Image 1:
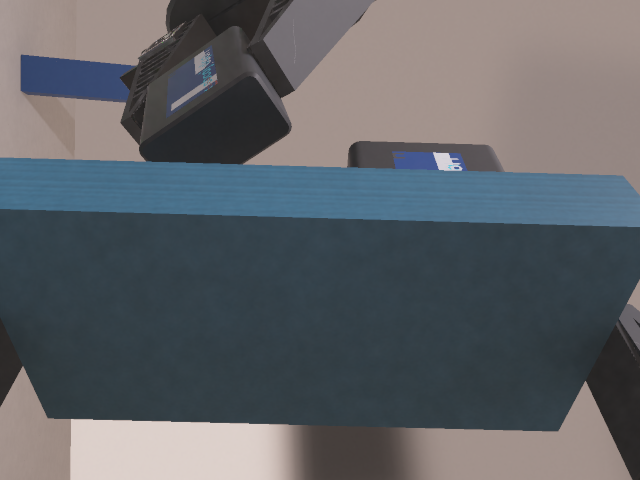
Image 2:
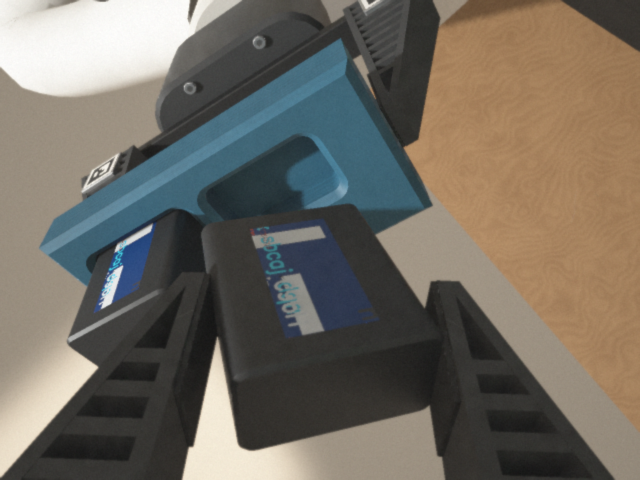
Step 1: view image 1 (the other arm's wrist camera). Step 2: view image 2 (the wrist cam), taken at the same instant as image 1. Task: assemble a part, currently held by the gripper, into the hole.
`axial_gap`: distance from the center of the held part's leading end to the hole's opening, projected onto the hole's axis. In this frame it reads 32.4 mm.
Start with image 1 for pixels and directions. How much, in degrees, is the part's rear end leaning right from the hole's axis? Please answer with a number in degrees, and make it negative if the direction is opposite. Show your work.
Leading end at (216,139)
30 mm back along its center line: (210,92)
If it were straight, that would be at (233,87)
The difference has a component of 21.1 px left
At about 3.82 px/mm, that's 21.1 / 3.82 = 5.5 mm
Its rear end leans asin(5.5 / 30) = 11° that way, so its leading end points right
Final answer: -11

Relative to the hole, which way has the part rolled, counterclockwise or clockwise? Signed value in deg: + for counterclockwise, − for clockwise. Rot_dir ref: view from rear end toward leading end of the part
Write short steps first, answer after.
Across its leading end, its midline runs from (162,176) to (273,102)
Matched to the hole, that would run from (146,144) to (283,135)
So it's rolled about 32° clockwise
Final answer: -32

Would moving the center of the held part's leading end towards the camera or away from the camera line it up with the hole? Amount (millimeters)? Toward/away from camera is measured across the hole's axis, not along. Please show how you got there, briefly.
Image 1: leading end at (216,139), hole at (224,252)
Image 2: leading end at (282,247), hole at (272,193)
Let g be the gap along the axis, d the offset away from image 1's camera, and s the offset to the right in image 1
s ≈ -7.4 mm
In image 1 it looks 24.4 mm out along the axis: 0.65 g - 0.76 d - 0.04 s = 24.4
In image 2 it looks 11.0 mm out along the axis: 0.55 g + 0.54 d + 0.64 s = 11.0
Solving: g = 32.5 mm, d = -3.9 mm
Final answer: 3.9 mm away

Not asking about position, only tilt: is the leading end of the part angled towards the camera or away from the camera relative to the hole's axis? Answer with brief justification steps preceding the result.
Leading end at (216,139)
30 mm back along its center line: (210,92)
If it were straight, that would be at (233,87)
The difference has a component of 11.0 px away from the camera
At about 3.47 px/mm, that's 11.0 / 3.47 = 3.2 mm
Its rear end leans asin(3.2 / 30) = 6° that way, so its leading end points towards the camera
Final answer: towards

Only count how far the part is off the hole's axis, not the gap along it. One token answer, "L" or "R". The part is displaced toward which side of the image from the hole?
L

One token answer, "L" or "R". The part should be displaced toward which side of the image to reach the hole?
R
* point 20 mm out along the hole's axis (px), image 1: (238,193)
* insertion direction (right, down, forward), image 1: [-0.01, 0.61, -0.79]
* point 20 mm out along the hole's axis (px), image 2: (273,241)
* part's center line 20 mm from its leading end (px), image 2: (307,310)
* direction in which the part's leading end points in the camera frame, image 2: [-0.27, -0.54, 0.80]
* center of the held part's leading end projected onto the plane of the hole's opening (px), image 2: (279,166)
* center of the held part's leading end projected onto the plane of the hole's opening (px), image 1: (188,226)
